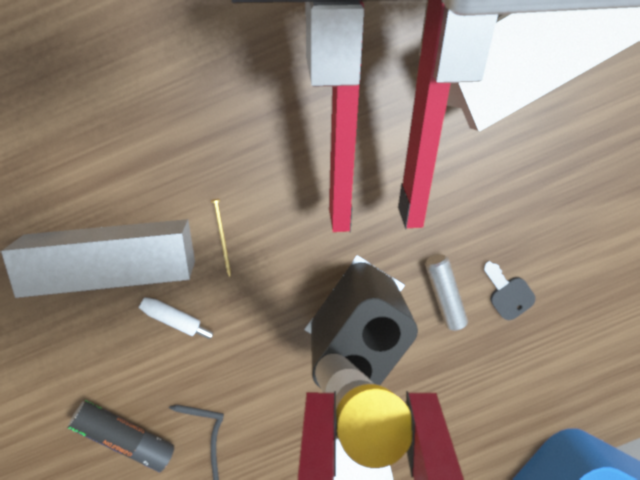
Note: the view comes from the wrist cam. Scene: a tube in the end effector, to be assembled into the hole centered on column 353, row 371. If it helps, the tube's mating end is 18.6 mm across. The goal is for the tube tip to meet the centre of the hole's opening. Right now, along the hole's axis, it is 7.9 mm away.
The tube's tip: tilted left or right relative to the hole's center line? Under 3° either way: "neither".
left

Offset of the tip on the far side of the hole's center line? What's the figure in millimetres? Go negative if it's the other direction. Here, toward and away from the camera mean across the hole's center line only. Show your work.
Tip at (333, 372), hole at (353, 371)
Gap along the axis ≈ 7.9 mm
Pushed straight in, it lands at (332, 364)
Its miss has a component of 9.9 px closer to the camera
Scale that way ≈ 1.7 px/mm
Offset = 9.9 / 1.7 = 5.8 mm
=> -5.8

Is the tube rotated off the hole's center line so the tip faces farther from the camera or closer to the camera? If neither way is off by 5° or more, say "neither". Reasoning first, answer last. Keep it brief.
Tip at (333, 372)
50 mm back along its center line: (347, 391)
If it were straight, that would be at (340, 437)
The difference has a component of 38.8 px closer to the camera
At about 2.12 px/mm, that's 38.8 / 2.12 = 18.3 mm
Its back end leans asin(18.3 / 50) = 21° that way, so its tip points farther from the camera
=> farther

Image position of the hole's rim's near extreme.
(351, 354)

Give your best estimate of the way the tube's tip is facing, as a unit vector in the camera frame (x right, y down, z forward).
[-0.09, 0.11, 0.99]
